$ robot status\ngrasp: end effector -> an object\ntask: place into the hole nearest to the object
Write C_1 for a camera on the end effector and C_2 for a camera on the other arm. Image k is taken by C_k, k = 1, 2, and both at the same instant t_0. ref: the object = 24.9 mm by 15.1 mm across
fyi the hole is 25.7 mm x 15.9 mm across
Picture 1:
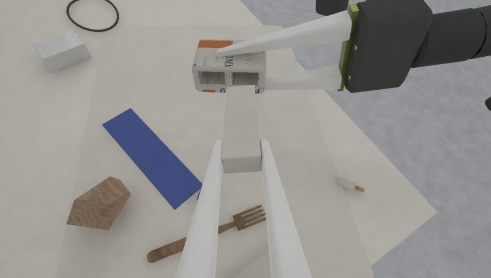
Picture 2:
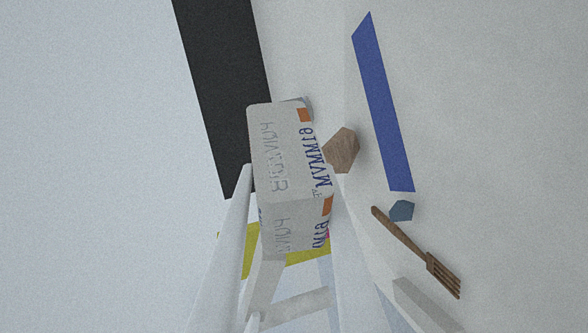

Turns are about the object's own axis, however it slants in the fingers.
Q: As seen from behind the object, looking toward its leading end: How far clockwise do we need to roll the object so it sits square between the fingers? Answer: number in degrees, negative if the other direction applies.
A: 5
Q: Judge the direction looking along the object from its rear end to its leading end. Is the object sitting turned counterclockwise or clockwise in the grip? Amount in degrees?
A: counterclockwise, 5°
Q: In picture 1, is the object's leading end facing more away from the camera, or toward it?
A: away
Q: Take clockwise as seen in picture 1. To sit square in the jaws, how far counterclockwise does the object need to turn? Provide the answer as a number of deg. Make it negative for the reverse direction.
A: -5
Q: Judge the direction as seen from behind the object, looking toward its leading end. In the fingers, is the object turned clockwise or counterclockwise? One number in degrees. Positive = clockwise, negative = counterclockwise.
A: -5
